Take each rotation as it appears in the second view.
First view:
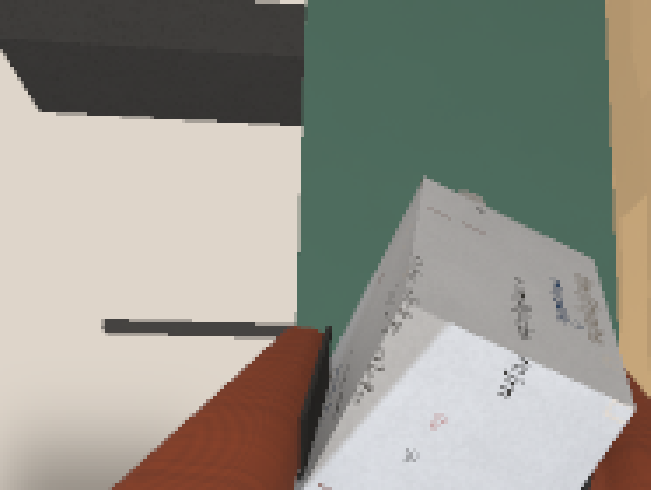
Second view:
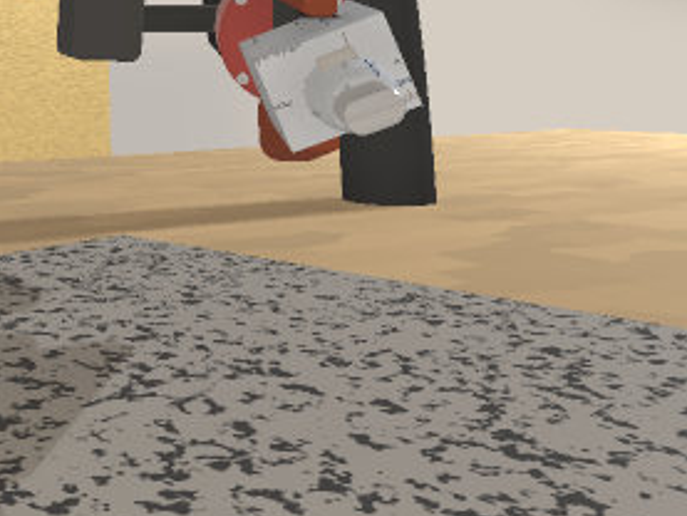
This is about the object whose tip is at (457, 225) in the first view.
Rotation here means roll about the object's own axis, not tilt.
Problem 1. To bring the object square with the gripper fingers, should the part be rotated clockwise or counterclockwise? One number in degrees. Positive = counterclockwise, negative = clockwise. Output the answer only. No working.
-21
